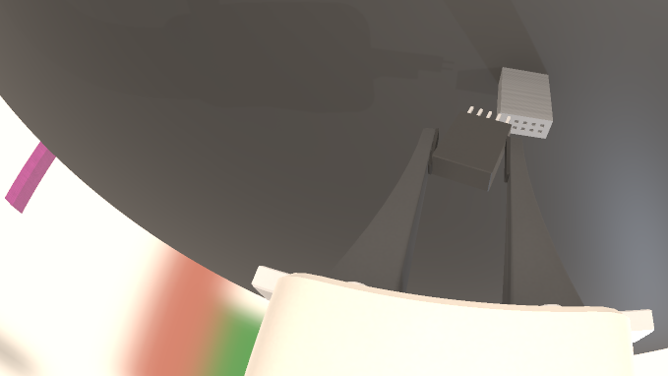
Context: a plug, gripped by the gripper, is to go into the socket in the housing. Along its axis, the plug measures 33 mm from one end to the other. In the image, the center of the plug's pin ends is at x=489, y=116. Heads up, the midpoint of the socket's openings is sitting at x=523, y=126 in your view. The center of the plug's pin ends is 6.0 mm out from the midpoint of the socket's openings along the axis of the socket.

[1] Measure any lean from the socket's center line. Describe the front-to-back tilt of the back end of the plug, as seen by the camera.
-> Leaning toward the camera
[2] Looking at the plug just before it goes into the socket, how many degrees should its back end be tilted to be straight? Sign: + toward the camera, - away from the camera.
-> -12°
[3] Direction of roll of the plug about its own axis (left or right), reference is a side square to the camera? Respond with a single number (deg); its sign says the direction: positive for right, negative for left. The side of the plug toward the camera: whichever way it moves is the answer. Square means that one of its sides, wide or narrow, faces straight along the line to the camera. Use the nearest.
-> -15
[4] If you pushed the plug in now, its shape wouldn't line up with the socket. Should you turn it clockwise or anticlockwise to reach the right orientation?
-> Turn it clockwise.
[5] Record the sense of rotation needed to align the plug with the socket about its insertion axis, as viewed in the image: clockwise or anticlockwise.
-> clockwise
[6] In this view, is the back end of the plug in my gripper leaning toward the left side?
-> Yes
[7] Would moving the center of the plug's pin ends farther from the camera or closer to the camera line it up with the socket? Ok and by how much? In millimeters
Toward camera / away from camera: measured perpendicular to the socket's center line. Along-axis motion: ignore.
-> 10.9 mm farther
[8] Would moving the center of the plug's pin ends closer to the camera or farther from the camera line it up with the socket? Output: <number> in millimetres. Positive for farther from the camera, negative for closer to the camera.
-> +10.9
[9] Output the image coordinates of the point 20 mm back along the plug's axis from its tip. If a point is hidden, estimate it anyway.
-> x=473, y=148
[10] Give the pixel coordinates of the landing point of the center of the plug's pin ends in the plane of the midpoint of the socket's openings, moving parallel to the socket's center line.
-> x=490, y=105
